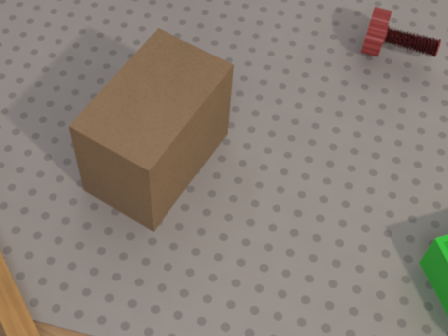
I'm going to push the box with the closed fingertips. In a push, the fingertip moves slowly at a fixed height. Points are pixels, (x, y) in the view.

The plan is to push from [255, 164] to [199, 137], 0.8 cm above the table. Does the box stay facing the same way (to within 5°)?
No.
